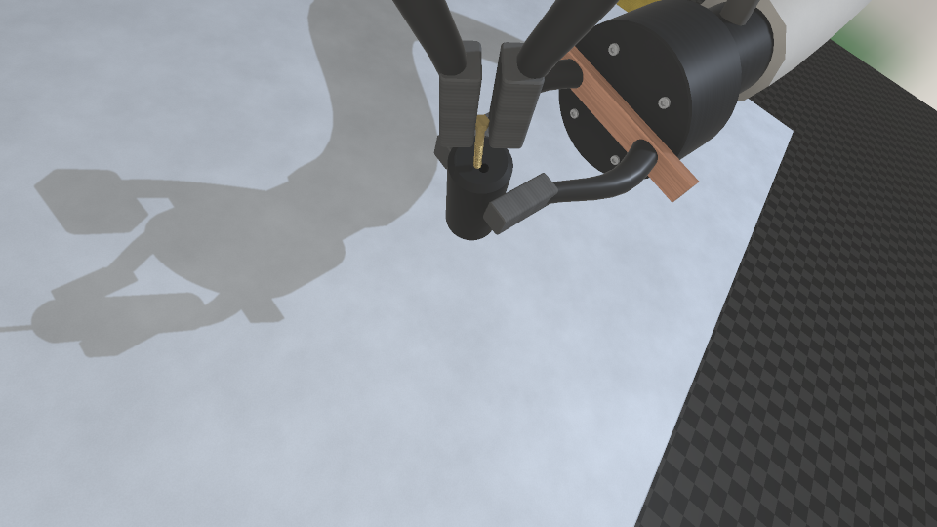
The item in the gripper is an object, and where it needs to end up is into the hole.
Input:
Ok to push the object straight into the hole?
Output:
No. Swing the object's rear end 2° to the right, pivoting on its tip. Shift the object 3 mm to the right. Then slide it straight in.

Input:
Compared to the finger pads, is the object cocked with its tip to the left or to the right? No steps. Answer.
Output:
right

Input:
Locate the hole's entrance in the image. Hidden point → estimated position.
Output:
[483, 167]

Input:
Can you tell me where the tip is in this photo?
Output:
[477, 165]

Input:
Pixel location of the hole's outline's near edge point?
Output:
[482, 172]

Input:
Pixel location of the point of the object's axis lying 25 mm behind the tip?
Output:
[481, 124]

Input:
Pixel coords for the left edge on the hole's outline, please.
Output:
[478, 166]

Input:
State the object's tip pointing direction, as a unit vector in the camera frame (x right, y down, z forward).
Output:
[-0.03, 0.29, 0.96]

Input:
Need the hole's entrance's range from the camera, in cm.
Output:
16.2 cm

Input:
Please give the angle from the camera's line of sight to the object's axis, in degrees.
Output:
30°

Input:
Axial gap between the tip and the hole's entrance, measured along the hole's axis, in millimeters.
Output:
1 mm

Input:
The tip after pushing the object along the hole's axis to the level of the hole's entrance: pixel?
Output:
[477, 167]
